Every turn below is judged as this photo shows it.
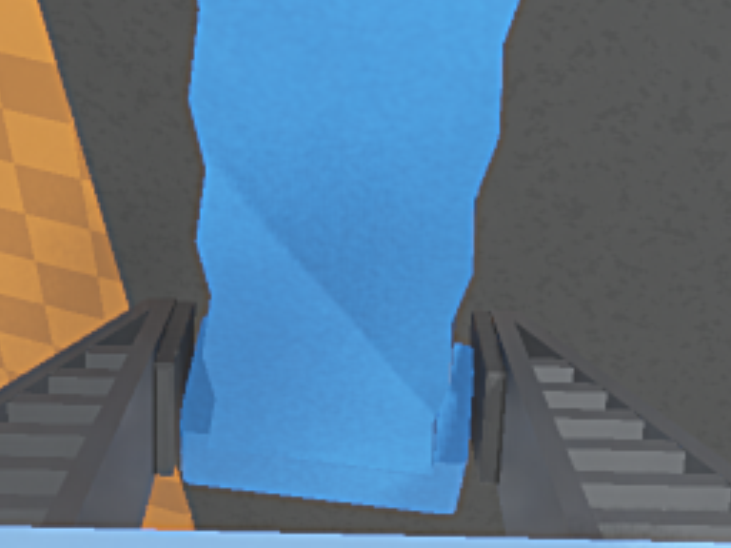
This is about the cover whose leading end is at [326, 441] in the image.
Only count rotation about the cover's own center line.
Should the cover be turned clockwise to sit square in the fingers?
no
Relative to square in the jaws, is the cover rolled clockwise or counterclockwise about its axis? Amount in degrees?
clockwise, 5°
